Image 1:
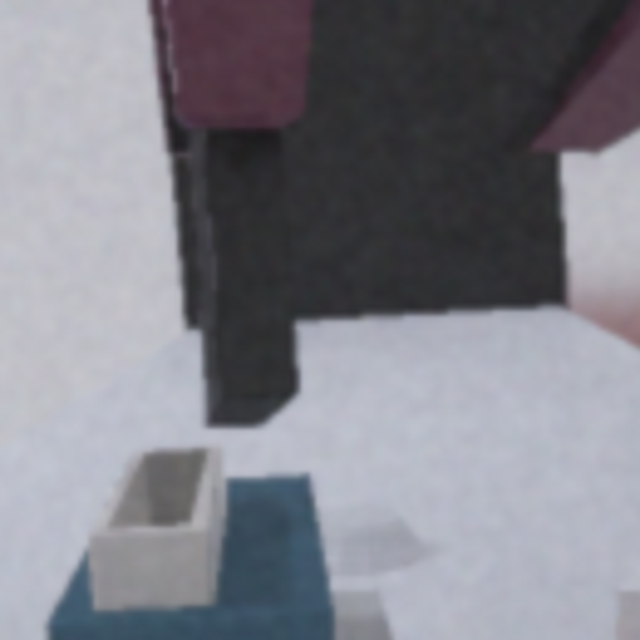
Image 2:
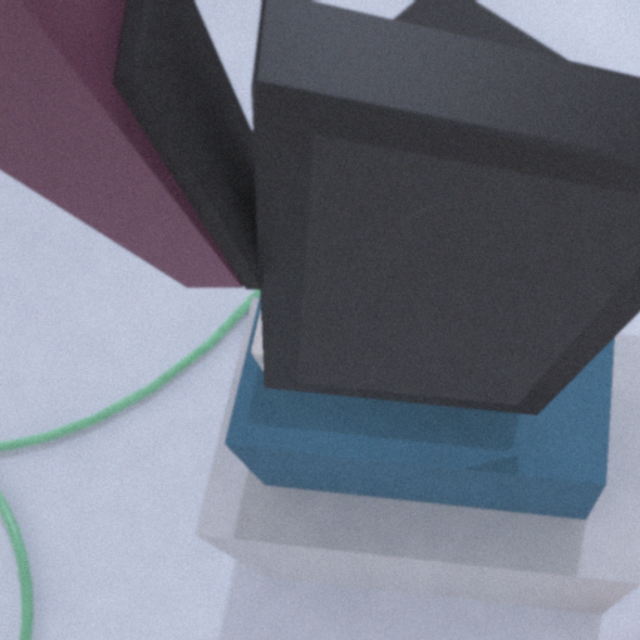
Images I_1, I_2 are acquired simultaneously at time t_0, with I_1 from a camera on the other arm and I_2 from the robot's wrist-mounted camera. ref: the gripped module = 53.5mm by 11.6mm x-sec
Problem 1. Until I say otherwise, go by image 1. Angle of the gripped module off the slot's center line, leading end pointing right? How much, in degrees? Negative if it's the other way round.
-1
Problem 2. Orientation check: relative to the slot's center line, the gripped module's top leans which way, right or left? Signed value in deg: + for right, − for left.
1
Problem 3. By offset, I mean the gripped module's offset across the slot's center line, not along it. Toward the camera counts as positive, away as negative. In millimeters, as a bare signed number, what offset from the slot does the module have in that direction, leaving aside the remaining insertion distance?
-5.3
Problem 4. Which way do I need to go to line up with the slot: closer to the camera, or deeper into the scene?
Closer to the camera.
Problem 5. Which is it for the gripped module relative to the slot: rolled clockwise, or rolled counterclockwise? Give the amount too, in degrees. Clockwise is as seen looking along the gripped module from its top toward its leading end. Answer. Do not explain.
Counterclockwise, 6 degrees
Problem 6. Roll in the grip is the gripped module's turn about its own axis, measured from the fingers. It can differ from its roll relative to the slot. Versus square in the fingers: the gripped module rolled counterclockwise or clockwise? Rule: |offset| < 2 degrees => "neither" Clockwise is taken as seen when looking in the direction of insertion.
neither
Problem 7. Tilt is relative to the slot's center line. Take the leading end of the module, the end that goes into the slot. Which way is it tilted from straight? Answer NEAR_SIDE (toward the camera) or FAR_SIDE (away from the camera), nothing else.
NEAR_SIDE
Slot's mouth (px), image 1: [164, 483]
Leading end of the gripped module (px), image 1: [246, 415]
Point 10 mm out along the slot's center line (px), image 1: [159, 423]
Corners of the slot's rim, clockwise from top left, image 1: [144, 452], [209, 448], [190, 524], [105, 529]
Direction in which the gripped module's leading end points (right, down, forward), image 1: [0.04, 0.99, -0.12]
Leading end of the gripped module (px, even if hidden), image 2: [407, 375]
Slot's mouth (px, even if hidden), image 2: [392, 332]
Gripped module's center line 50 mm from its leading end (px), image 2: [469, 233]
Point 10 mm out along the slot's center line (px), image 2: [387, 308]
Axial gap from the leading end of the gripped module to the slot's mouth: 9.4 mm
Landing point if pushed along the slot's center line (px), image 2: [412, 395]
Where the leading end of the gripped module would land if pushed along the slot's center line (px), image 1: [250, 469]
